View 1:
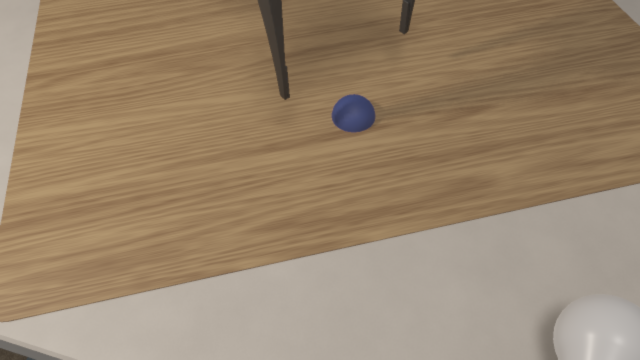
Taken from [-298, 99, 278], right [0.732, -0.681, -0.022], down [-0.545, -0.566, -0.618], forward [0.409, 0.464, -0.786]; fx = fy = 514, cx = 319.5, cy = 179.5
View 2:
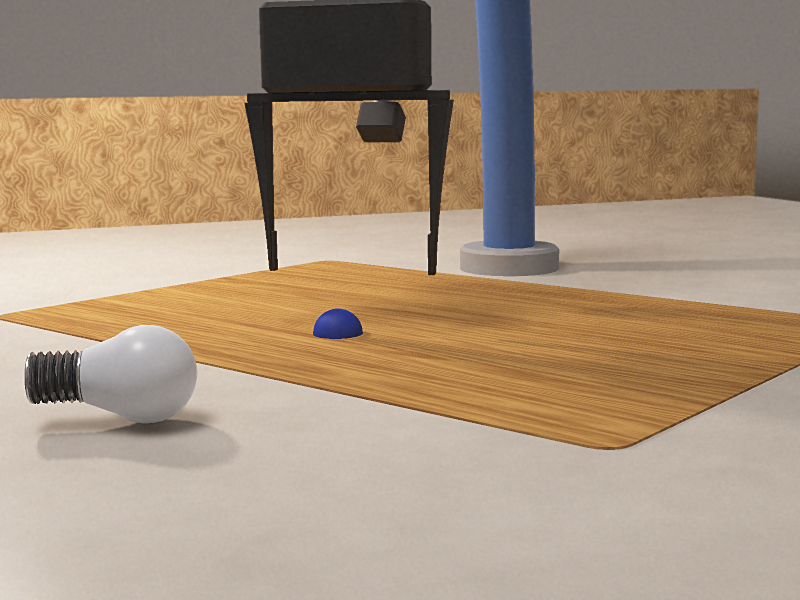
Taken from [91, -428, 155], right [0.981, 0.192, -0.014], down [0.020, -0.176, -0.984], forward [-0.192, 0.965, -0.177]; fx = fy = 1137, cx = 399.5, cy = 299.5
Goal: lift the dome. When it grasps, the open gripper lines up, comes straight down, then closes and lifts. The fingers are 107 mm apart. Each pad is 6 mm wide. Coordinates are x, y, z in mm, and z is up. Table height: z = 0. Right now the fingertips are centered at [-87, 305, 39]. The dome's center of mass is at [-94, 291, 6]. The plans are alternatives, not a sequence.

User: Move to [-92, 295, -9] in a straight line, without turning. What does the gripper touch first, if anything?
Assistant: The table

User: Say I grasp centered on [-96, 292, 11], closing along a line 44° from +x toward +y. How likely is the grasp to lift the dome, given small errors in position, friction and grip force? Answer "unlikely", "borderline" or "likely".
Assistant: unlikely

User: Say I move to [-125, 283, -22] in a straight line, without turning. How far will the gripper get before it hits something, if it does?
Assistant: About 49 mm
